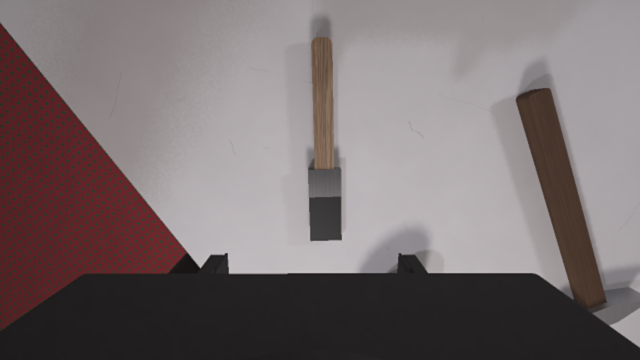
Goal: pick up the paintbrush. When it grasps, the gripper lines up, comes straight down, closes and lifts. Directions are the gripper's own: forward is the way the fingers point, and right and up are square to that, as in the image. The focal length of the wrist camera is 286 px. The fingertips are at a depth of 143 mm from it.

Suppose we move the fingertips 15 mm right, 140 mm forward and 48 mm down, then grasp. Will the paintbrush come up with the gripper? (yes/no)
yes
